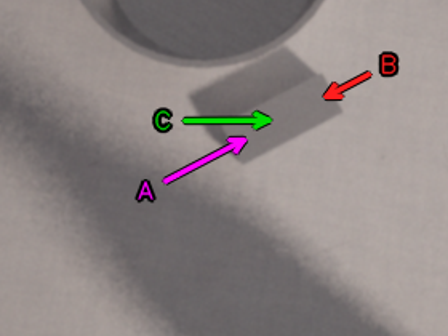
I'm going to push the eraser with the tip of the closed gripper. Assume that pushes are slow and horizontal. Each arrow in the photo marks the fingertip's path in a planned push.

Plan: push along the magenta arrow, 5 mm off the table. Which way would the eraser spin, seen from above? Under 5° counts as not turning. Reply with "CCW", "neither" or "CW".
neither
